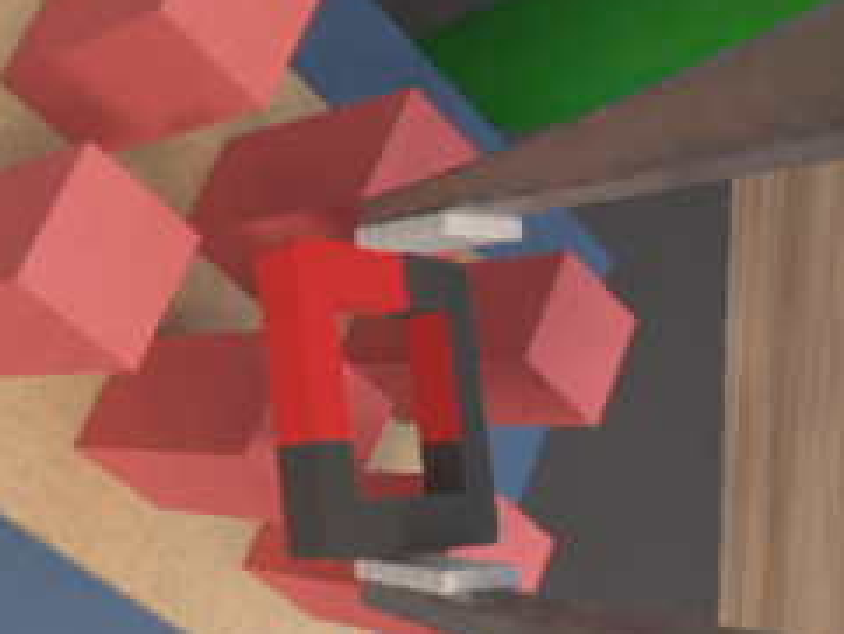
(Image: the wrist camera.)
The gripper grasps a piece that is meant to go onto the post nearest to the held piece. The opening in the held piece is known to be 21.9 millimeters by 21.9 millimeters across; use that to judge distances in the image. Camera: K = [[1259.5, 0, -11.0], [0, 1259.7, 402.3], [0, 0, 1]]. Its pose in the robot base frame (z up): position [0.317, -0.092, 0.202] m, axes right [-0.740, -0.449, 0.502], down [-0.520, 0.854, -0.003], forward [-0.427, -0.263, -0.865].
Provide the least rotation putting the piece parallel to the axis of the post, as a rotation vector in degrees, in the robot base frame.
[-12, 4, 0]
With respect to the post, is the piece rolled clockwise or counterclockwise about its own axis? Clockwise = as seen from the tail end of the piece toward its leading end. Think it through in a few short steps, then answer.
Across its leading end, its midline runs from (345,260) to (379,555)
Matched to the post, that would run from (390,287) to (330,538)
So it's rolled about 31° counterclockwise
So: Counterclockwise
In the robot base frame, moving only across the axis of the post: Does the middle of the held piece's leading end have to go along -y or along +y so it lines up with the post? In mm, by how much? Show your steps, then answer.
Move toward the bottom of the picture ≈ 2.8 mm, along [-0.51, 0.86, 0.00]
Move to the far side ≈ 6.1 mm, along [-0.86, -0.51, 0.00]
y: 2.8 × 0.86 + 6.1 × -0.51 = -0.7 mm
So: 0.7 mm -y
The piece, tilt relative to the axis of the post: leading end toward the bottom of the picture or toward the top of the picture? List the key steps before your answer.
Leading end at (362,406)
10 mm back along its center line: (439,393)
If it were straight, that would be at (431,406)
The difference has a component of 12.9 px toward the top of the picture
At about 9.06 px/mm, that's 12.9 / 9.06 = 1.4 mm
Its tail end leans asin(1.4 / 10) = 8° that way, so its leading end points toward the bottom of the picture
So: Down
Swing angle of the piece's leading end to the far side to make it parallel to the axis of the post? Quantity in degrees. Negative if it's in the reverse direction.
10
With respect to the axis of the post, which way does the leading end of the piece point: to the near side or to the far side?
Near side
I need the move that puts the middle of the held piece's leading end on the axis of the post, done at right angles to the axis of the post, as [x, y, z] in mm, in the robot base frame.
[-6.7, -0.7, 0.0]
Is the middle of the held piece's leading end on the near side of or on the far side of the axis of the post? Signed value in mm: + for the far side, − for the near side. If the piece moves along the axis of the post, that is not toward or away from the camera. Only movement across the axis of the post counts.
-6.1
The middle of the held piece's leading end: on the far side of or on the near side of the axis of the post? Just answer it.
Near side
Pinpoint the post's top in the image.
(322,429)
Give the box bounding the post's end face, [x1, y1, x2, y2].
[244, 326, 394, 529]
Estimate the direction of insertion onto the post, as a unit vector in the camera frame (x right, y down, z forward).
[-0.50, 0.00, 0.87]
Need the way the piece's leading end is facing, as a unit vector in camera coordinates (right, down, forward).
[-0.63, 0.14, 0.76]
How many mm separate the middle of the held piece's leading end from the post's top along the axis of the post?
12.5 mm
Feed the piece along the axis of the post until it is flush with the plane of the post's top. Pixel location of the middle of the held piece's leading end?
(287,406)
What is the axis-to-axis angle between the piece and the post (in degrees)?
13
